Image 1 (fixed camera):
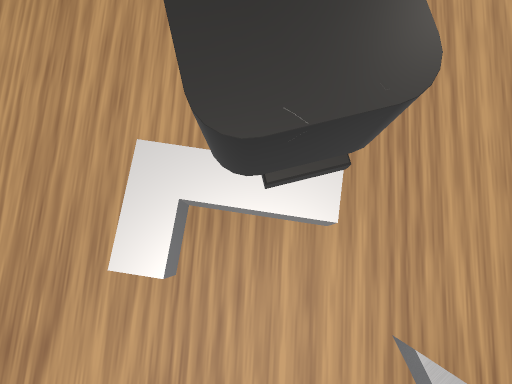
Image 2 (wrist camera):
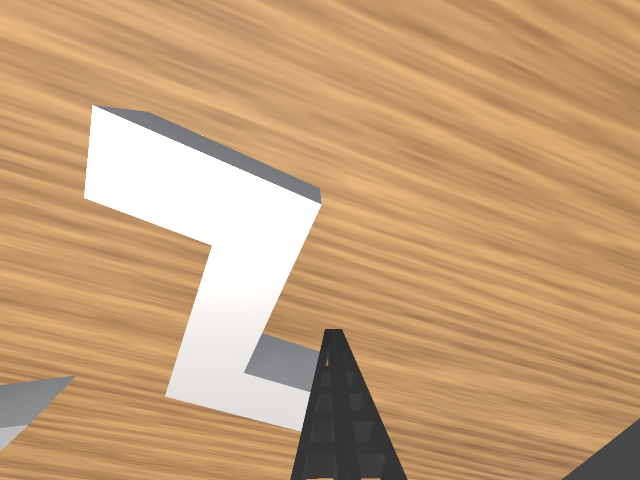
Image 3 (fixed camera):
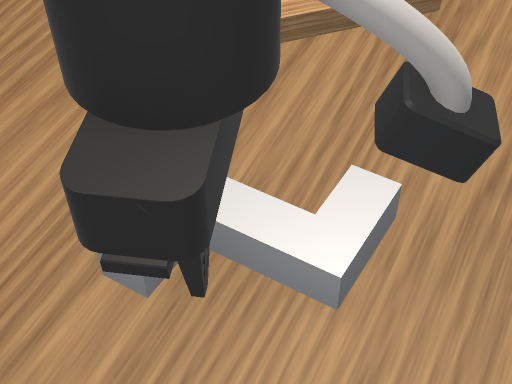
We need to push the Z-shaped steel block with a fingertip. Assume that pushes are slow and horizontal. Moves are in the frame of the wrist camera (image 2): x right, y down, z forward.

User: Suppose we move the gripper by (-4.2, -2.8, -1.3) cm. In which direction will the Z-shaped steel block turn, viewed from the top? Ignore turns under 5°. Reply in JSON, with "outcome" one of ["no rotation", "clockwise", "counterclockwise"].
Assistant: {"outcome": "counterclockwise"}

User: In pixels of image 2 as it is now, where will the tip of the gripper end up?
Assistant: (231, 276)

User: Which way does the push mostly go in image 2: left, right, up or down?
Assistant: left

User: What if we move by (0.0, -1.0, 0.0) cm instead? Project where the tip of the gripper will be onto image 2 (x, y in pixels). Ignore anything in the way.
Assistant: (333, 313)
